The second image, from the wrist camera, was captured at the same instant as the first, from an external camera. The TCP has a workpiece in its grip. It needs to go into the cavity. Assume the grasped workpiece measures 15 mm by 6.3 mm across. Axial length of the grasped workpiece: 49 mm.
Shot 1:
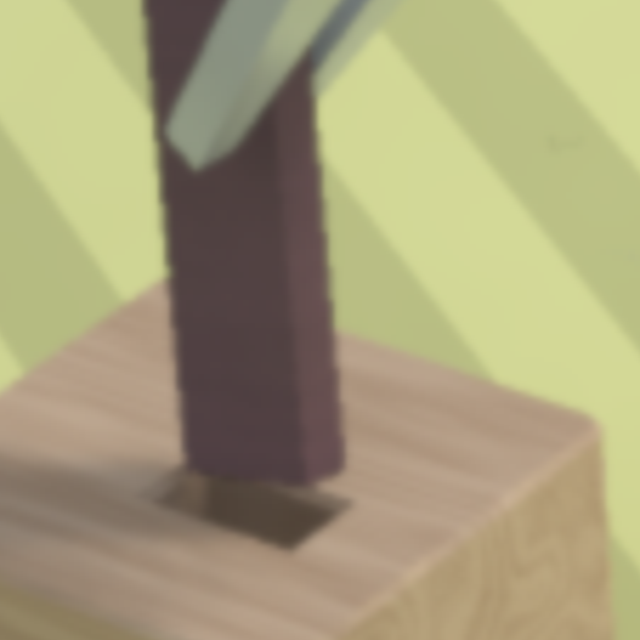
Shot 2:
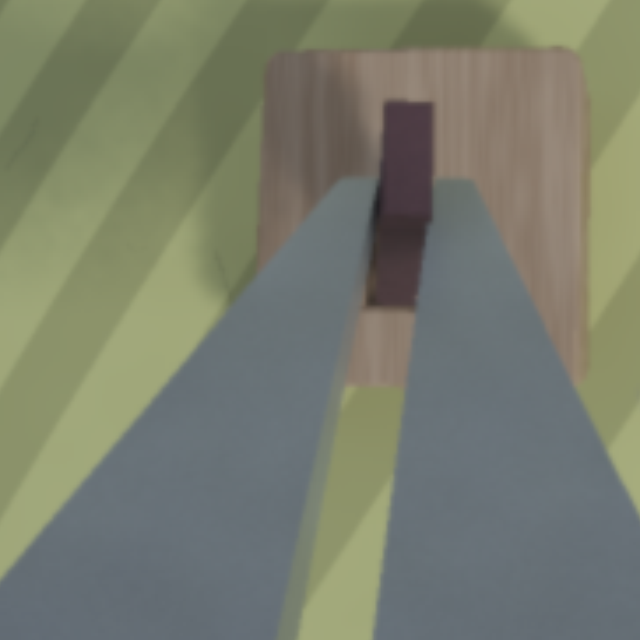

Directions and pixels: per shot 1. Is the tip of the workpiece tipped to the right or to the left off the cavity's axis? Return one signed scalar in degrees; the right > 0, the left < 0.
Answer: 0.0

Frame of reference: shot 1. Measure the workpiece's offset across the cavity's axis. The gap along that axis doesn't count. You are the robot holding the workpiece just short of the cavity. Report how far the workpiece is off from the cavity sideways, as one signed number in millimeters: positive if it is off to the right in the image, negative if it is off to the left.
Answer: +2 mm

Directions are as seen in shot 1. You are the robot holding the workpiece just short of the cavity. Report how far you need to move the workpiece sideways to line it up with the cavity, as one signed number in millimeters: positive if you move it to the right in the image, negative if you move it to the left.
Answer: -2 mm

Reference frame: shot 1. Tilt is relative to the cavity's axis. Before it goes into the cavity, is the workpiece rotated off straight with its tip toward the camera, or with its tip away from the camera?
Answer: It's rotated with its tip toward the camera.

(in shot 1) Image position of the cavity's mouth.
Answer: [245, 499]

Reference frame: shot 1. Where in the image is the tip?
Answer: [265, 473]

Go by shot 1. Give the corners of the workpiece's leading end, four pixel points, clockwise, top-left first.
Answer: [184, 473], [224, 457], [347, 472], [307, 490]

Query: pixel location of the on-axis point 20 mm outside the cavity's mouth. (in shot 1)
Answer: [230, 321]

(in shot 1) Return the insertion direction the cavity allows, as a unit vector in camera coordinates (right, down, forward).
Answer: [0.06, 0.81, 0.58]

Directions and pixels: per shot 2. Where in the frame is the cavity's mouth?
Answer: [390, 252]

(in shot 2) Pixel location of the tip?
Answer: [396, 260]

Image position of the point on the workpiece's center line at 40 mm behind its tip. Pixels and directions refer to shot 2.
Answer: [405, 180]

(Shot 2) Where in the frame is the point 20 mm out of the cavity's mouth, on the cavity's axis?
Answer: [363, 240]

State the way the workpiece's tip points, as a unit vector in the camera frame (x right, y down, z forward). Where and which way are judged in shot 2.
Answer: [-0.13, 0.32, 0.94]

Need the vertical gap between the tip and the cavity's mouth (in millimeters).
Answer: 3 mm

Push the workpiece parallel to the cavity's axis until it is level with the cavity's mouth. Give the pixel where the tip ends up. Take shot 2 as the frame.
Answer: [399, 261]

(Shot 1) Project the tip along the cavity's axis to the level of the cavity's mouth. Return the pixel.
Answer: [267, 496]

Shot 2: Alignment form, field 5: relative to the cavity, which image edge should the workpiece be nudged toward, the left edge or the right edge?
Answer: Left edge
